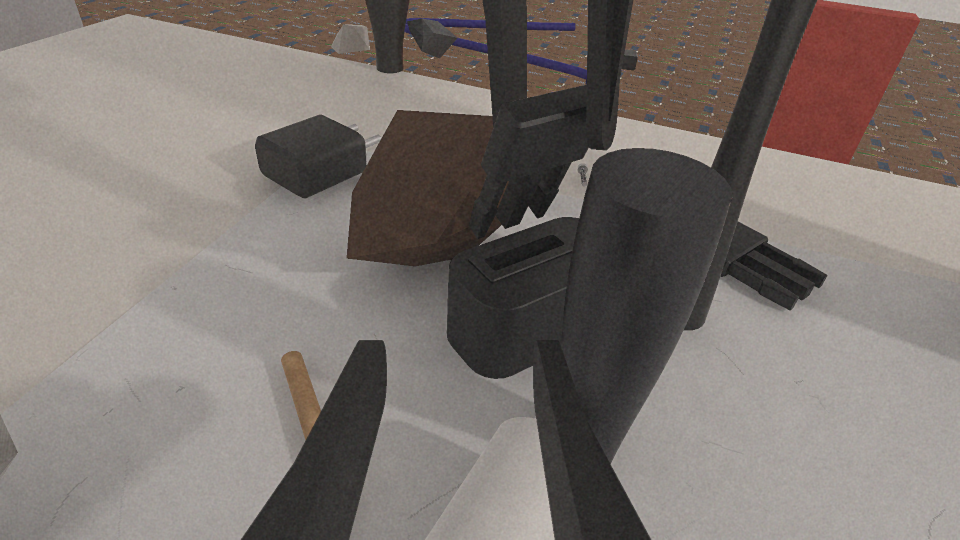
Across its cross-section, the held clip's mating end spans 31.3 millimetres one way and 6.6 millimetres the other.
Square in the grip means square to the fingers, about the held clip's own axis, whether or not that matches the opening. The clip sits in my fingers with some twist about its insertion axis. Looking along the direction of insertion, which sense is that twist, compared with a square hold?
Clockwise

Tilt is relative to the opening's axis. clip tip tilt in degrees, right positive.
-12

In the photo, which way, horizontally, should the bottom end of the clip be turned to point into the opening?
Right

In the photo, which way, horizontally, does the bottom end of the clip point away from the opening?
Left

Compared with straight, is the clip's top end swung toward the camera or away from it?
The top end is swung toward the camera.

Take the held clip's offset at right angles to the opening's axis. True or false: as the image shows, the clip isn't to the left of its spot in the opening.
False
